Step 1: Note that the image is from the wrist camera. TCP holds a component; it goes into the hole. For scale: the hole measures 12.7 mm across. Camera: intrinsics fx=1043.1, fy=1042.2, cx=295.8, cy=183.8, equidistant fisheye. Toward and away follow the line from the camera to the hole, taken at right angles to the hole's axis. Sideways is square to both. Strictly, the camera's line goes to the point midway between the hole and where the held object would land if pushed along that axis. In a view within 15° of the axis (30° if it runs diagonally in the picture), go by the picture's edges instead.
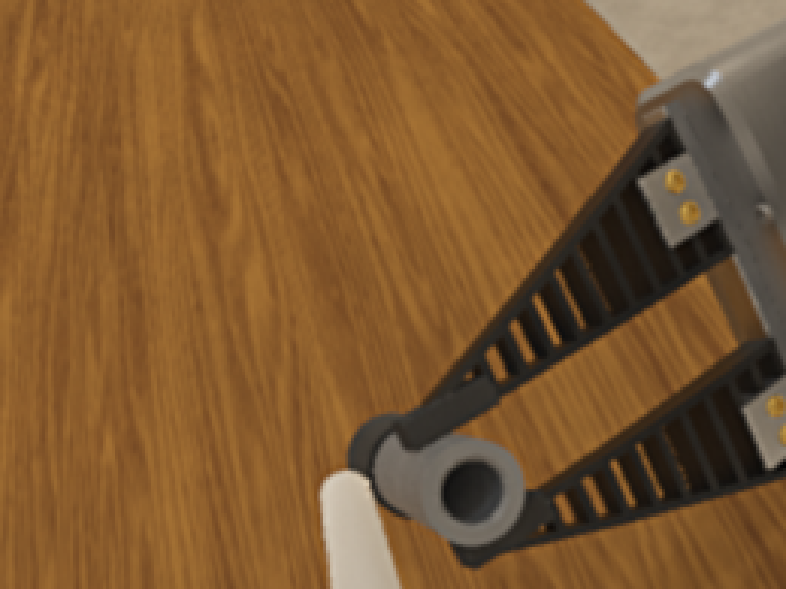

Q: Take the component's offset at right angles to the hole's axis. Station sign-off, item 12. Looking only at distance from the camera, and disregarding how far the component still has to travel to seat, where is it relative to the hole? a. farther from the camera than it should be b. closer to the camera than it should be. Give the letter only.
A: b
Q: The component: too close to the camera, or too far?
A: Too close
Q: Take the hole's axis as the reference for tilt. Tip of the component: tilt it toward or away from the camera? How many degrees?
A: Toward, 2.9°
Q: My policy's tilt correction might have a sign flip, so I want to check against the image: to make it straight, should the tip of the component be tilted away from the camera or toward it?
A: The tip should be tilted toward the camera.
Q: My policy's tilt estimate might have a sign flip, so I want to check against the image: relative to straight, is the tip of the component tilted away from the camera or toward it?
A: The tip is tilted away from the camera.
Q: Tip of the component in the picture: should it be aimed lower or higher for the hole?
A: lower
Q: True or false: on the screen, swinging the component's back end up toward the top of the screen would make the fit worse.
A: False
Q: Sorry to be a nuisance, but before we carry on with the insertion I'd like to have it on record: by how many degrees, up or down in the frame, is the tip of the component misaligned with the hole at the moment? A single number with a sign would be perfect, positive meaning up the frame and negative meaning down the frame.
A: +10.6°
